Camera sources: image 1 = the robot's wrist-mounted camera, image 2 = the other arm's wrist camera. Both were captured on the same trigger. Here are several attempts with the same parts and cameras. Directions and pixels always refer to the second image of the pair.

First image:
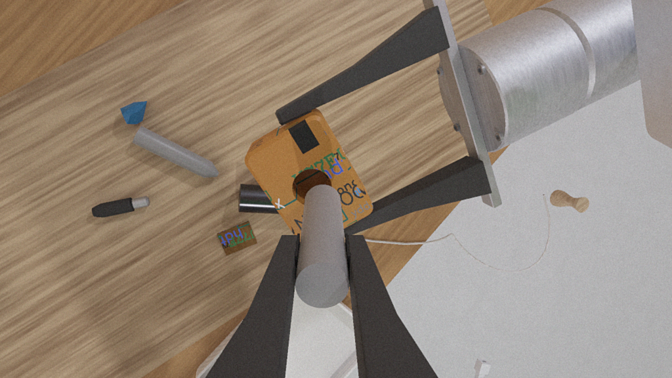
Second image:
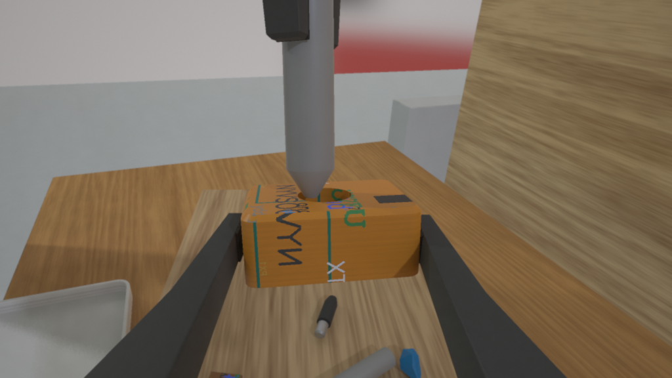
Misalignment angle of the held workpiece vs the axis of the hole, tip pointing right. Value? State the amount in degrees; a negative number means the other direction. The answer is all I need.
-0.3
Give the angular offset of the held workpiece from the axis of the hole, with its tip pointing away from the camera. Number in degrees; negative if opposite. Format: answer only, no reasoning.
-3.3
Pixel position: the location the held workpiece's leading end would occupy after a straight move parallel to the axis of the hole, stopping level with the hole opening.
(311, 197)

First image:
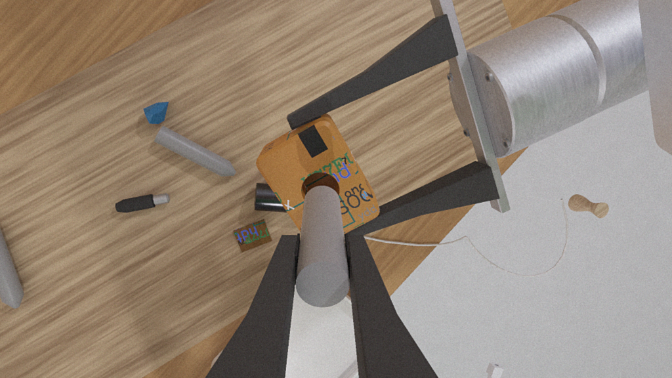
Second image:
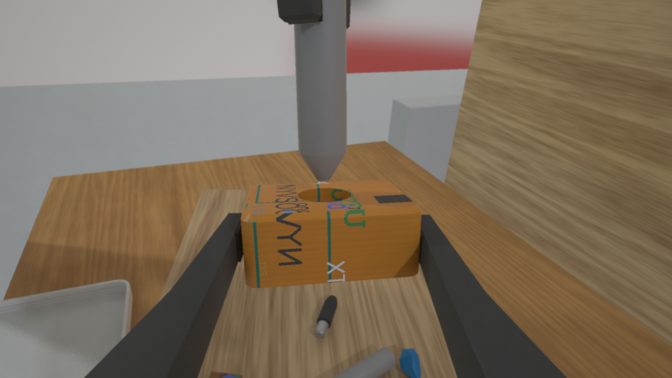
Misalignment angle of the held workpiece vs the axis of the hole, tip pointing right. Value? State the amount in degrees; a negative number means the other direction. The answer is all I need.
0.2
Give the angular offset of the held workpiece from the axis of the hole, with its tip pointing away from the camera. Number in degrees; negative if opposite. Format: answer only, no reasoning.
0.4
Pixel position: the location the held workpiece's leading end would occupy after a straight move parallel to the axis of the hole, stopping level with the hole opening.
(323, 195)

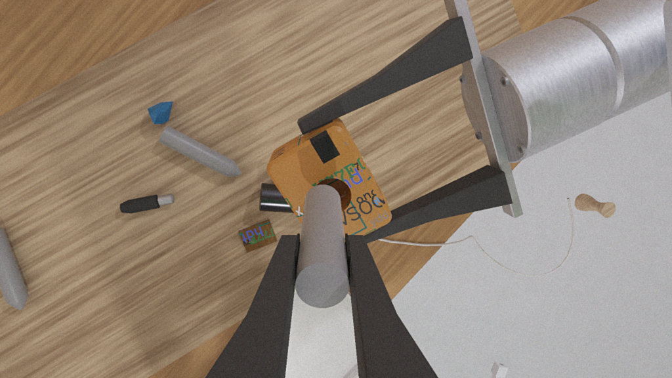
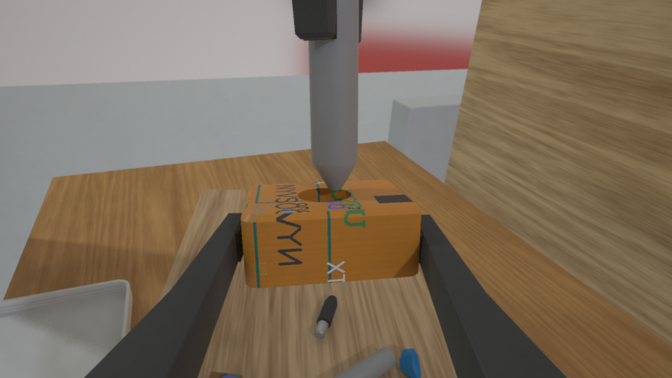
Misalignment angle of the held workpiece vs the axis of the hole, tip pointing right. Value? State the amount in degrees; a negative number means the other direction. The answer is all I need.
0.0
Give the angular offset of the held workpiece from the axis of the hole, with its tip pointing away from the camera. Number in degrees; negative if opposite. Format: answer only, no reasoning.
0.0
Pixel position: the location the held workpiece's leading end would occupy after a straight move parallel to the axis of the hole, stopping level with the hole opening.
(334, 192)

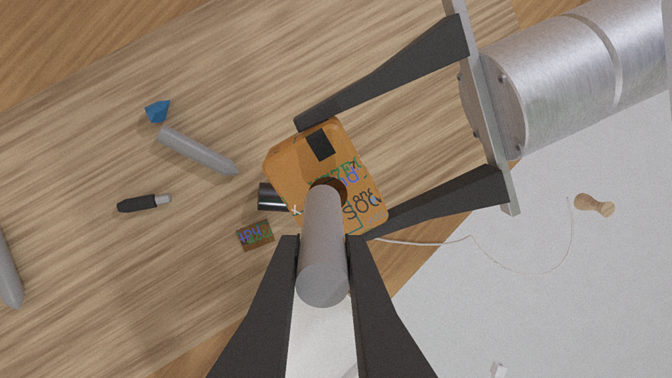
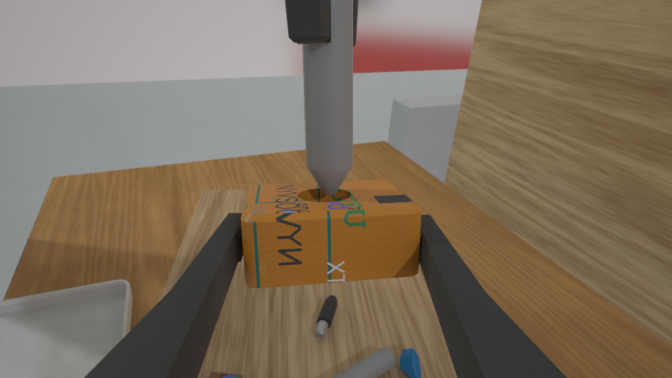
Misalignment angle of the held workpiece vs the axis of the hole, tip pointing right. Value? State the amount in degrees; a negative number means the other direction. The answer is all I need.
0.0
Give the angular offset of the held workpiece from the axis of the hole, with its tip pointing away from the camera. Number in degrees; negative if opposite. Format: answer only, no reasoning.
0.0
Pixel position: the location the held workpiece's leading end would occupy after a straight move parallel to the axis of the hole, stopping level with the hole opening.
(329, 193)

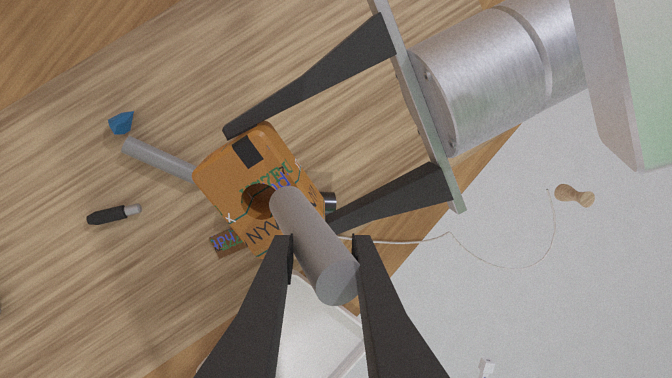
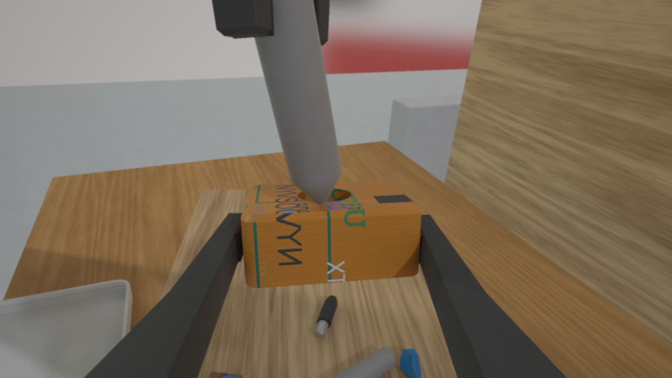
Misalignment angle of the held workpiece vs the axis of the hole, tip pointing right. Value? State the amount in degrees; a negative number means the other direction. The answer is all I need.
8.9
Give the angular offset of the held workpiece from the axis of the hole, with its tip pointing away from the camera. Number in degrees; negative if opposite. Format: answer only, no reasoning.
17.3
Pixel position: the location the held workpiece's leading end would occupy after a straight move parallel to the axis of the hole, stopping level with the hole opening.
(321, 203)

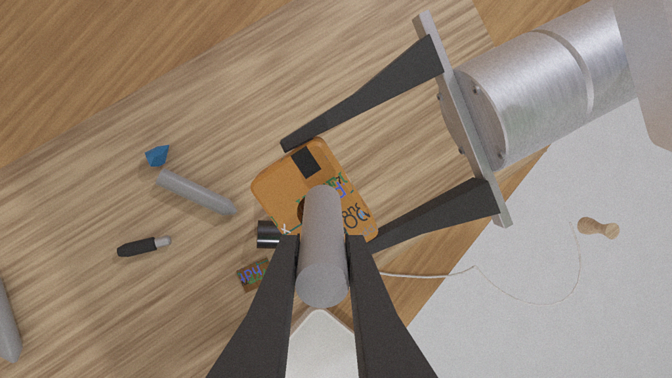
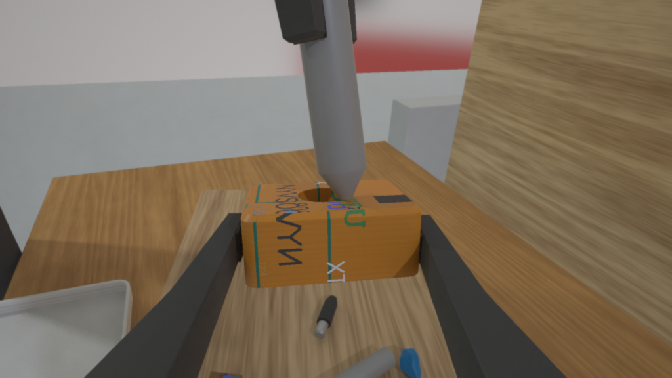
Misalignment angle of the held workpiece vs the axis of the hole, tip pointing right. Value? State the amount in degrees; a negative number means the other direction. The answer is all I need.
6.8
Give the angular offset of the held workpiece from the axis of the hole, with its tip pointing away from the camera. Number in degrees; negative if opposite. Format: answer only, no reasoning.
-3.2
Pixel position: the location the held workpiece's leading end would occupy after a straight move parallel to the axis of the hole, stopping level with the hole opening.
(345, 199)
